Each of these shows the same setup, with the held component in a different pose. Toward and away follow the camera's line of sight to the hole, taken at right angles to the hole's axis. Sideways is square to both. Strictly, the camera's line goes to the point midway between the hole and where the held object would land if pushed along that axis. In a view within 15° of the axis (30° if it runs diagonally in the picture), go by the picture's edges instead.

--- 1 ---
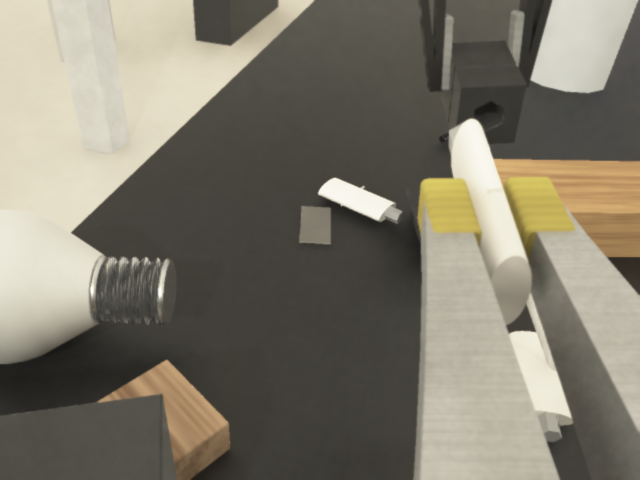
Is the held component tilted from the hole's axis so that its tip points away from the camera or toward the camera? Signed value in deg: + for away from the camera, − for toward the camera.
0

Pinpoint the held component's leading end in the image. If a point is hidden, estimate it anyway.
[462, 135]

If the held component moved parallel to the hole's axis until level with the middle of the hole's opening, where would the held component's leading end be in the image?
[459, 126]

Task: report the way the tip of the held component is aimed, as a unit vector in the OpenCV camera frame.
[0.02, -0.70, 0.71]

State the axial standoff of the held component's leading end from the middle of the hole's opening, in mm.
4 mm

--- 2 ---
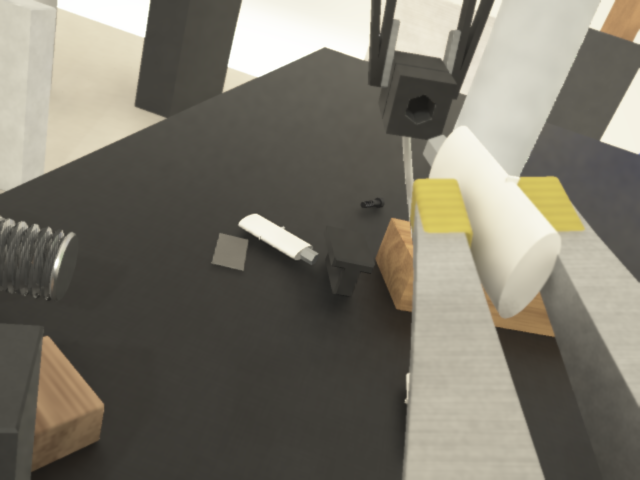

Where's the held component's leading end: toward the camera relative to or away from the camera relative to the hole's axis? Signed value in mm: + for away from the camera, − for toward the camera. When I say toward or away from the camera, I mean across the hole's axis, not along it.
5

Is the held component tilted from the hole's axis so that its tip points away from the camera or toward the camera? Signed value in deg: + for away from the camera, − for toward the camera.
-6

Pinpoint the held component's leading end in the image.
[437, 148]

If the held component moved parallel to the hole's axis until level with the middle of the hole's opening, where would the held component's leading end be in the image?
[427, 124]

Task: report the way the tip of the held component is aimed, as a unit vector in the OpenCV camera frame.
[-0.16, -0.59, 0.79]

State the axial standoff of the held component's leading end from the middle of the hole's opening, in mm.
15 mm

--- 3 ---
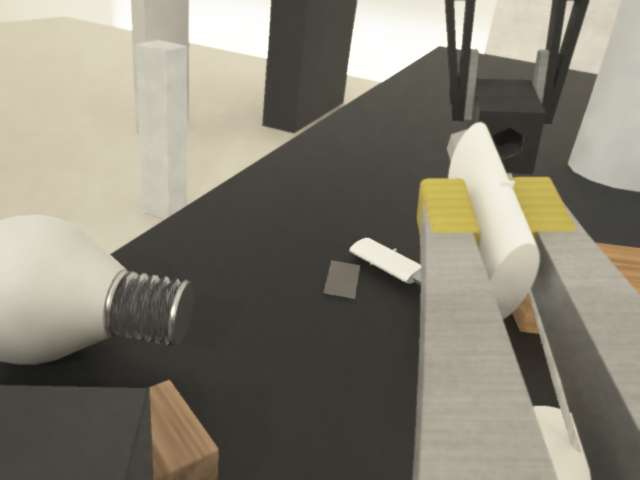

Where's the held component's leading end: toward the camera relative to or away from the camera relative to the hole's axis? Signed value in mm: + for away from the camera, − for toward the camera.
-4

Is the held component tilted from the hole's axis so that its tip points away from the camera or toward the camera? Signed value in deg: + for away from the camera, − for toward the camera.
-7

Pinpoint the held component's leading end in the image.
[462, 142]

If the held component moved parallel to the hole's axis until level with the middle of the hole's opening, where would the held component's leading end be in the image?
[461, 140]

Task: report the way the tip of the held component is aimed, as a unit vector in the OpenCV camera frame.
[0.03, -0.64, 0.77]

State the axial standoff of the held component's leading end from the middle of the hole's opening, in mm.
1 mm

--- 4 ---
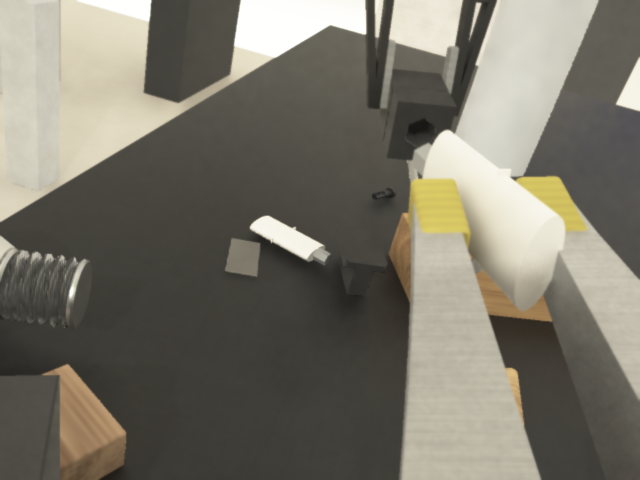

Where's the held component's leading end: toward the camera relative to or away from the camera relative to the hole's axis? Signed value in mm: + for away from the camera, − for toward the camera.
1

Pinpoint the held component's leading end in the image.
[424, 157]

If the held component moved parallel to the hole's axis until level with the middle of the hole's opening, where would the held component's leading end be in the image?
[418, 138]

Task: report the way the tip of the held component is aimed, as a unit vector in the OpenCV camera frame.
[-0.24, -0.50, 0.83]

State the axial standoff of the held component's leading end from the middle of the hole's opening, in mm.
10 mm

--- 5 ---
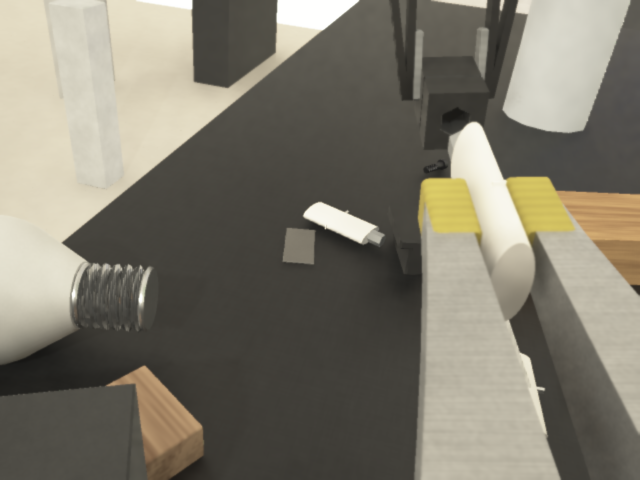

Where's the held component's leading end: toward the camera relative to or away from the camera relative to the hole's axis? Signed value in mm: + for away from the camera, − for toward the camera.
0

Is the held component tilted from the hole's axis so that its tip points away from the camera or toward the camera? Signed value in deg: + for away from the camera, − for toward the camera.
0

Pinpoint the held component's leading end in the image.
[462, 142]

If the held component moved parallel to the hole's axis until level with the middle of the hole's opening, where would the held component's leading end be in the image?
[455, 122]

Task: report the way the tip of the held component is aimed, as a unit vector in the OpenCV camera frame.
[0.03, -0.64, 0.76]

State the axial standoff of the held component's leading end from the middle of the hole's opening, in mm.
10 mm

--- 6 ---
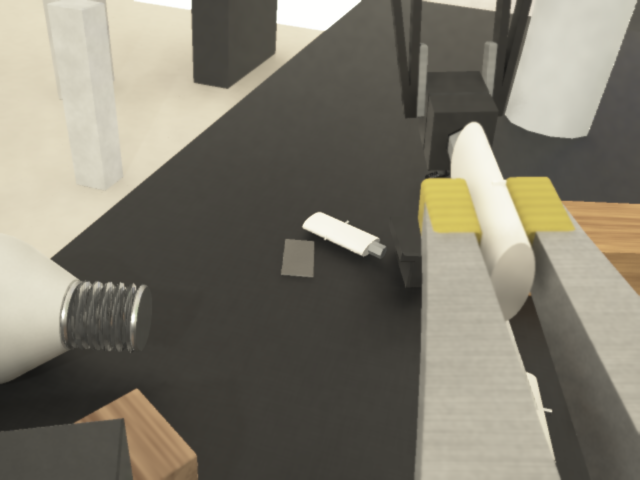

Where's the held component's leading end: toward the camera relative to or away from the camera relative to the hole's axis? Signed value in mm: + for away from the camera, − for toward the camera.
0

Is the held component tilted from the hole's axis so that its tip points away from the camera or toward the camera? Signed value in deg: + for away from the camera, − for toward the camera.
0

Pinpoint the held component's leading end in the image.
[462, 142]

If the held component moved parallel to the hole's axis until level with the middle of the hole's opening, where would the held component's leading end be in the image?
[462, 142]

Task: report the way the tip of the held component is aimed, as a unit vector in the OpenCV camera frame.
[0.03, -0.64, 0.77]

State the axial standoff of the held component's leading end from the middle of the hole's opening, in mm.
0 mm

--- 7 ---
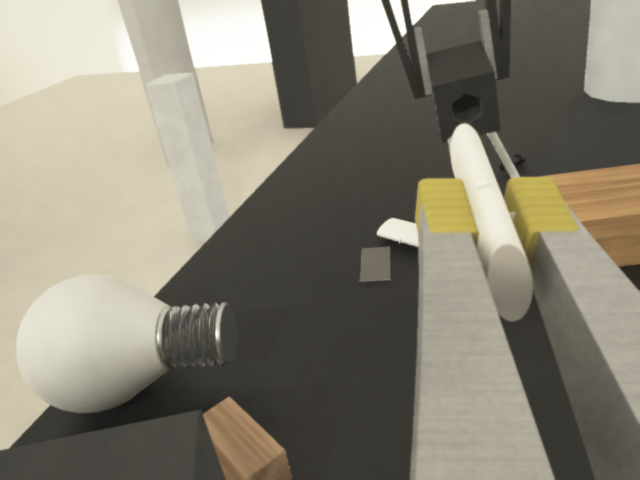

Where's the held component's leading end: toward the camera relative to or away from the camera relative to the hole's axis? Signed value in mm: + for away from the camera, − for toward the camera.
3

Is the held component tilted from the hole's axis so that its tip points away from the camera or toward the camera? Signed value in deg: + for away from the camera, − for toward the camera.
-3

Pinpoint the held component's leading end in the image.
[462, 142]

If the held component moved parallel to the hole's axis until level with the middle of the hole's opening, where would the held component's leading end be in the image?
[457, 124]

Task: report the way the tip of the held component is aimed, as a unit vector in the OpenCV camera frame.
[0.03, -0.64, 0.77]

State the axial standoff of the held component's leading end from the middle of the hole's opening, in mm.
10 mm

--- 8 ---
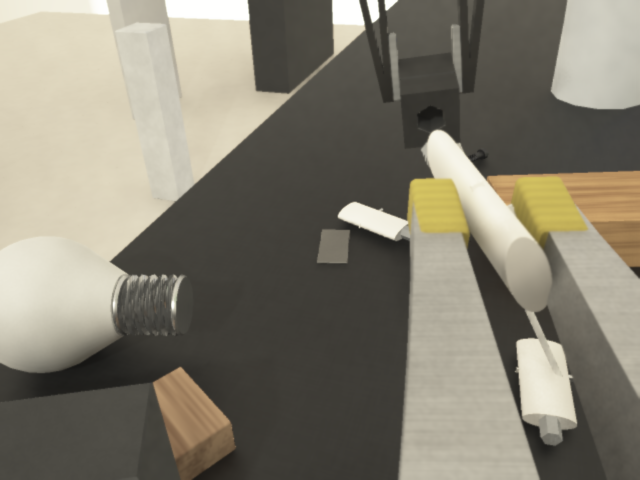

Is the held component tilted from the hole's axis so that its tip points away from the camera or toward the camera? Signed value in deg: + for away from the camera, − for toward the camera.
1

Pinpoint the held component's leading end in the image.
[435, 149]

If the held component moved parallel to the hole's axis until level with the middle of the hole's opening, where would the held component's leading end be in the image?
[431, 119]

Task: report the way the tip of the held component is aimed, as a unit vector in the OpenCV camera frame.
[-0.17, -0.58, 0.80]

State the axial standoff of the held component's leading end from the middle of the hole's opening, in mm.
15 mm
